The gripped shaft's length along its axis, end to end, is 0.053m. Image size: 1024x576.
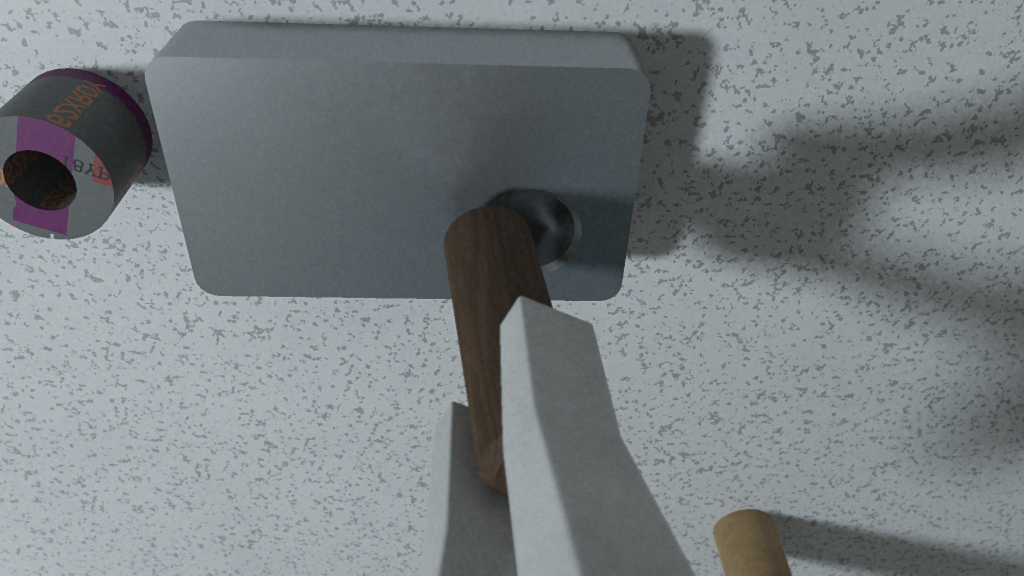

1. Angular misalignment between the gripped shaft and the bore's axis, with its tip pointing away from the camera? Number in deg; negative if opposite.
-4
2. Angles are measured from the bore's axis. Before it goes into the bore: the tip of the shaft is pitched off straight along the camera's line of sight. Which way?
Toward the lens
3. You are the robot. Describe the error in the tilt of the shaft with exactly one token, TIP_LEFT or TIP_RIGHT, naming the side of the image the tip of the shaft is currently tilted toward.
TIP_LEFT
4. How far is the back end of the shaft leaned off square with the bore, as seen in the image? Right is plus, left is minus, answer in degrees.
8°
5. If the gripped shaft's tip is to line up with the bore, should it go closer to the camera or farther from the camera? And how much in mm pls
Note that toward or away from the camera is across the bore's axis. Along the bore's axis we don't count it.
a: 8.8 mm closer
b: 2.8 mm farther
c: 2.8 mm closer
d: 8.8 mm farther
b
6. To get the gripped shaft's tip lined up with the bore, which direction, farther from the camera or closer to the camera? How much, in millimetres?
farther, 2.8 mm
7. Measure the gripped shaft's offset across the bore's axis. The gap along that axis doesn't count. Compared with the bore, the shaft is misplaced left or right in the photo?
Left
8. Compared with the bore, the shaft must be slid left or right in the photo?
Right
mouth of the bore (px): x=529, y=234
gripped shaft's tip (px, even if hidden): x=486, y=236
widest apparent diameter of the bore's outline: 91 px
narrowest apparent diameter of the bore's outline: 76 px
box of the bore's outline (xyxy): [484, 194, 575, 270]
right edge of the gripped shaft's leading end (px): x=518, y=232
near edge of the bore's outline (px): x=529, y=194
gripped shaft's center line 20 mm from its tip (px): x=502, y=308
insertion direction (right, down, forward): [-0.02, -0.60, 0.80]
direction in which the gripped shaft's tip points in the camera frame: [-0.16, -0.64, 0.75]
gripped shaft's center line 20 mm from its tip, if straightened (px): x=486, y=303
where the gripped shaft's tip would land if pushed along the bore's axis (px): x=486, y=223
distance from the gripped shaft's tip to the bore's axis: 8.6 mm
